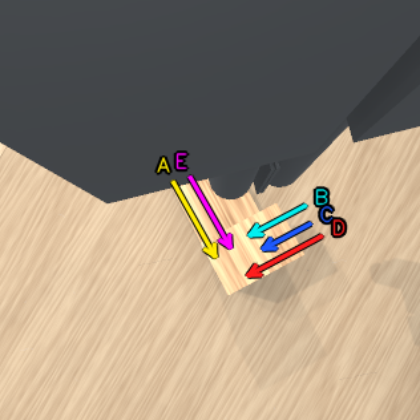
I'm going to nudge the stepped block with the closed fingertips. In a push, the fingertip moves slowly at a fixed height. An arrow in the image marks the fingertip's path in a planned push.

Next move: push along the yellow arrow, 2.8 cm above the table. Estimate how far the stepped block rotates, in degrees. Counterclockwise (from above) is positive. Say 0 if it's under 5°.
13
